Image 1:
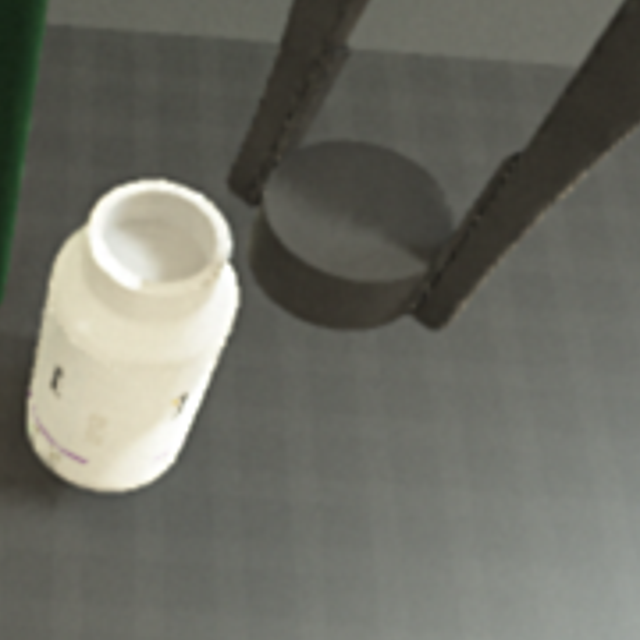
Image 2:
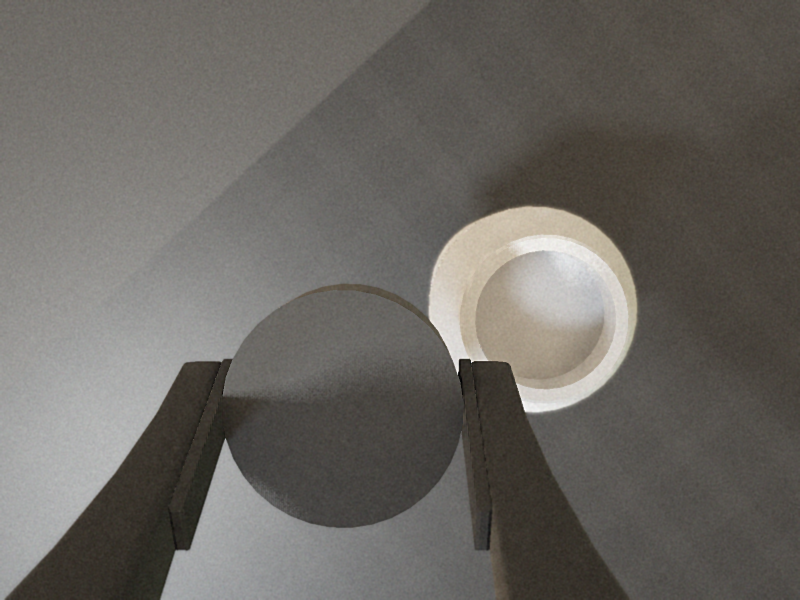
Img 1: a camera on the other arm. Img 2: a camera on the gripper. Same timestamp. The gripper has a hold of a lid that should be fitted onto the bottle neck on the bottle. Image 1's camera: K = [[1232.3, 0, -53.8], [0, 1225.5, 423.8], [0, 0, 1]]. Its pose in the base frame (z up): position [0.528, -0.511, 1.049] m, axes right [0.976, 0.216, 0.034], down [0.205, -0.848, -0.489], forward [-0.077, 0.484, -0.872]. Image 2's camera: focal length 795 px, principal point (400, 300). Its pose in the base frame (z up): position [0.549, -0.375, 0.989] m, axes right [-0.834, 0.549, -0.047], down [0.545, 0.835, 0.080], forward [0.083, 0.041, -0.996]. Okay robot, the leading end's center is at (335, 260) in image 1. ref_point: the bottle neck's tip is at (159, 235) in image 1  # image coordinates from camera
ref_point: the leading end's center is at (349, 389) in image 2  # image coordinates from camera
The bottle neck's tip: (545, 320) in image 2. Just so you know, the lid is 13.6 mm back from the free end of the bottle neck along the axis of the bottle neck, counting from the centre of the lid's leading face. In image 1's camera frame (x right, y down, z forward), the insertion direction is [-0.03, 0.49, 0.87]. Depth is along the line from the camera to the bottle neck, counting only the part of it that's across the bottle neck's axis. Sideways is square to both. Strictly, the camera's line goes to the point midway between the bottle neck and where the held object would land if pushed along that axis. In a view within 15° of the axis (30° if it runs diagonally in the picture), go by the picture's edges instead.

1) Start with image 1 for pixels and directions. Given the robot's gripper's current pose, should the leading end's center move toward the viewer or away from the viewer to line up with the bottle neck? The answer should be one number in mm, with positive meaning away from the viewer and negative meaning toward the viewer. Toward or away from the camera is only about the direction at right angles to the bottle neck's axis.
3.2
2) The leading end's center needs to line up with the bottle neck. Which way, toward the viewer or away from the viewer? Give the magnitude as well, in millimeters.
away, 3.2 mm
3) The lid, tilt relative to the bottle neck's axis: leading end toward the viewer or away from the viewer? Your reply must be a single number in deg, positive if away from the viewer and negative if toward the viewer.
-1
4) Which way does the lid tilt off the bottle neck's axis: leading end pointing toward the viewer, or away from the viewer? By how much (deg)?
toward, 1°
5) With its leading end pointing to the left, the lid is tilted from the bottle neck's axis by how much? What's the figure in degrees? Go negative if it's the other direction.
-2
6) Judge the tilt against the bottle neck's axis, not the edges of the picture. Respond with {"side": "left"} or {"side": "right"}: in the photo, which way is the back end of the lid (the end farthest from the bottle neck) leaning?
{"side": "left"}
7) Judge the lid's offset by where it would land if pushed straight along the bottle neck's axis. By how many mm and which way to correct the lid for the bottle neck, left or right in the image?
31.8 mm left
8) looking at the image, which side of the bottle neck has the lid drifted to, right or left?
right
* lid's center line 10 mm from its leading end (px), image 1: (351, 223)
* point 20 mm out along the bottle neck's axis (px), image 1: (180, 166)
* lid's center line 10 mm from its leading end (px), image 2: (344, 403)
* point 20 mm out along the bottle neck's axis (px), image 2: (564, 335)
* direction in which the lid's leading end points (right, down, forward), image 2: [0.00, -0.08, 1.00]
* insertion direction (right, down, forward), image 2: [0.05, -0.08, 1.00]
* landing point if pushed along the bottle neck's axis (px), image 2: (358, 373)
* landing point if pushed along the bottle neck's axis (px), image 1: (313, 303)
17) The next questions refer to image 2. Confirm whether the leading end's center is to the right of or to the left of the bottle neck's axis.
left
